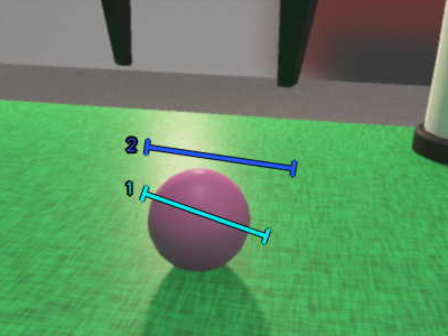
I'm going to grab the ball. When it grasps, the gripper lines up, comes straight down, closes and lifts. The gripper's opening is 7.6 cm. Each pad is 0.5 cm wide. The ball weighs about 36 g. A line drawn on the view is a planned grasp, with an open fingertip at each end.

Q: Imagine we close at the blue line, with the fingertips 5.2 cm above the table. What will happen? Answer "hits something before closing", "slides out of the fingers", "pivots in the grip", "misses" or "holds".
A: misses
